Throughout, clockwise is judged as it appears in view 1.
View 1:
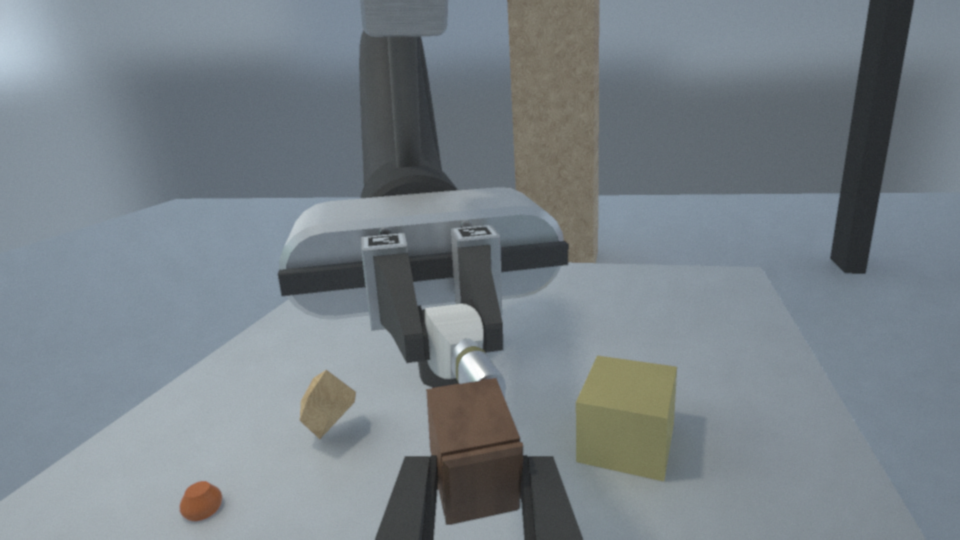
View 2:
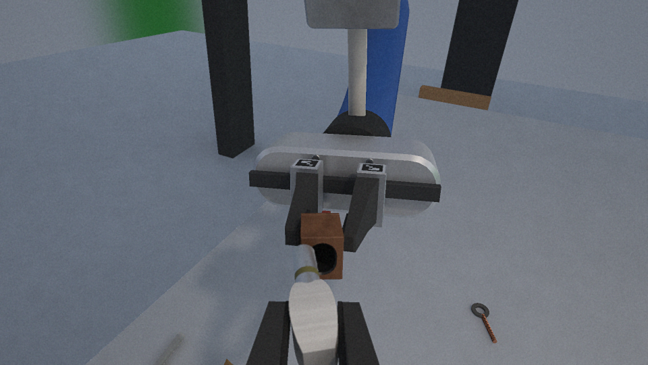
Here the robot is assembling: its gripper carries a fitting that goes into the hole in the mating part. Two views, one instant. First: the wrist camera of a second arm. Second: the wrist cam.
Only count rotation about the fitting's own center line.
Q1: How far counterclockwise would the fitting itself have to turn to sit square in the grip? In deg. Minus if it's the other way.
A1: 4
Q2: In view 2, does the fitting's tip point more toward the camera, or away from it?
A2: away
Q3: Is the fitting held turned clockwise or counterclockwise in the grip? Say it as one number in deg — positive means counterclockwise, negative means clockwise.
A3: -4
